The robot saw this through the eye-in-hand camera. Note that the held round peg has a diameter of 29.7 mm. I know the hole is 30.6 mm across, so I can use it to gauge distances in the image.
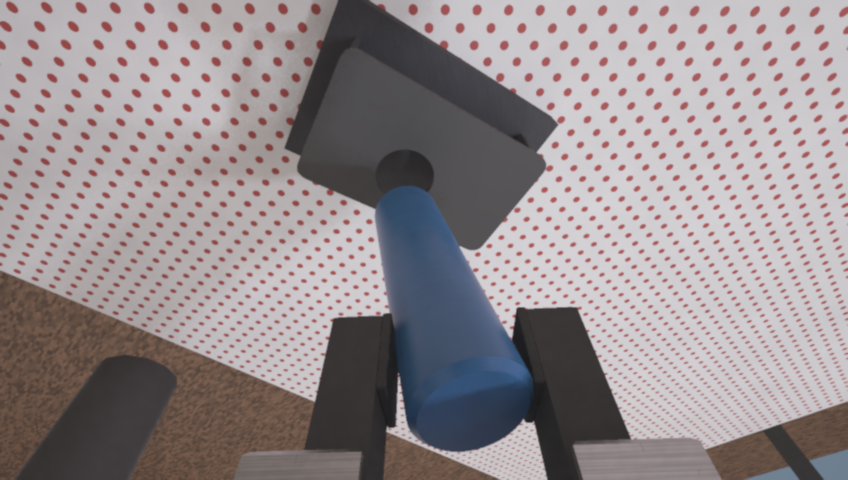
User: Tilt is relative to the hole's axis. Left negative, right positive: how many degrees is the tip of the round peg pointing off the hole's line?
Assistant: -8°
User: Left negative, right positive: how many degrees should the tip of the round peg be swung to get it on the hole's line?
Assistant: 8°
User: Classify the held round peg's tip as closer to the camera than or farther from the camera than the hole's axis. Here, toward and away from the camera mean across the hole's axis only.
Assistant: Farther
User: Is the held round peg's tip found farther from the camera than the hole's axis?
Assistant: Yes
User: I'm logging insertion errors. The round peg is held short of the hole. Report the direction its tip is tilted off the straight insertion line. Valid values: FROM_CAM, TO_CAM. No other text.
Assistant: FROM_CAM
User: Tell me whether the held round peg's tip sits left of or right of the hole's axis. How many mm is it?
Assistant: Right, 0.3 mm
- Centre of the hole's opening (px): (405, 176)
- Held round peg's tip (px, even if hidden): (405, 214)
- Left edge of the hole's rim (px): (375, 176)
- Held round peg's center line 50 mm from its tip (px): (424, 269)
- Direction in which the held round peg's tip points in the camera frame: [-0.18, -0.46, 0.87]
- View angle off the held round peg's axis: 25 degrees
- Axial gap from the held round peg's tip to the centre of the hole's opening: 26.2 mm
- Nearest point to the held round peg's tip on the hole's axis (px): (405, 203)
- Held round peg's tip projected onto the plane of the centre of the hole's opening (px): (405, 186)
